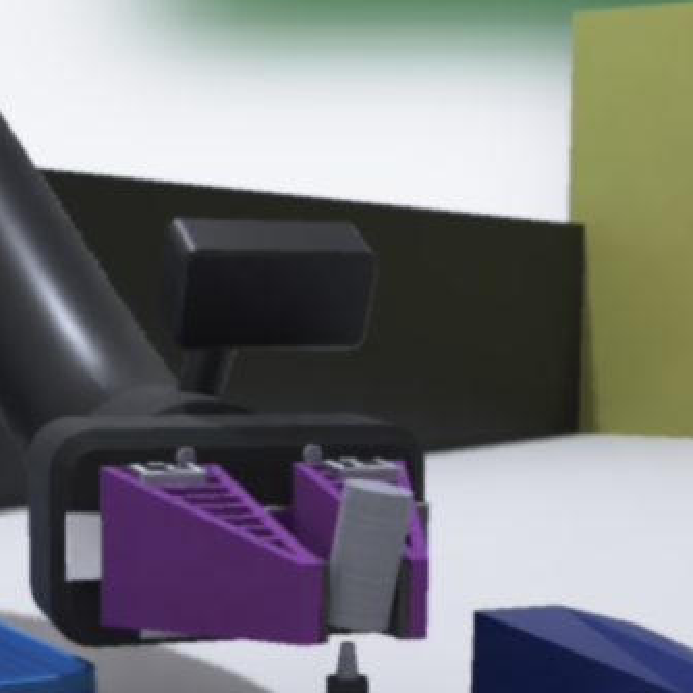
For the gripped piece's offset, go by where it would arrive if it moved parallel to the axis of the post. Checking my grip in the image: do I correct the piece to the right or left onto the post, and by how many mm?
Left, 1.2 mm
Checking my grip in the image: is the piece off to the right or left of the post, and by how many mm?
Right, 1.2 mm
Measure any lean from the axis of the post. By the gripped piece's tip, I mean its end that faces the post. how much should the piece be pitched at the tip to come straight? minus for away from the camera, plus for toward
+3.0°
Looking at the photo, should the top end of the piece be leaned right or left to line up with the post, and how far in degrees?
Left, 10.0°
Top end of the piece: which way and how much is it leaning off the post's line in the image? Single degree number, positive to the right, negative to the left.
10.0°
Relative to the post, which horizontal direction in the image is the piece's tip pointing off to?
Left
